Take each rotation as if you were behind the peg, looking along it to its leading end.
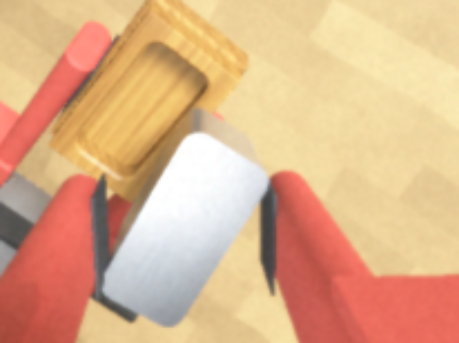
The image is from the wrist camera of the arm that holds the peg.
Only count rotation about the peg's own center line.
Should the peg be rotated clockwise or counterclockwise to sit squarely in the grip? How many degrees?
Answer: 32° counterclockwise
